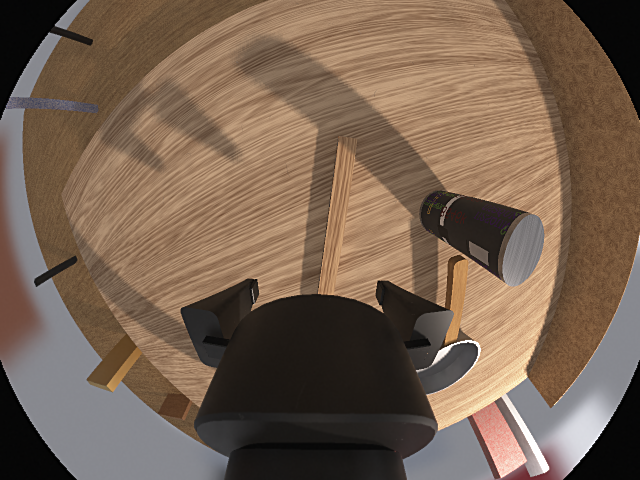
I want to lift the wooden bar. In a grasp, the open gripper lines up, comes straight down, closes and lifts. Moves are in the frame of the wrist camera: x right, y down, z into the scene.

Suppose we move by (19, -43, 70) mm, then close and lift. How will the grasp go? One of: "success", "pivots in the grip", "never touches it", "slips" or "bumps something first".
success

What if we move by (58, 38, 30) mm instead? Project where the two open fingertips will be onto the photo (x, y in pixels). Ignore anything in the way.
(333, 320) and (422, 315)

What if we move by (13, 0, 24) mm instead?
(281, 281) and (383, 281)
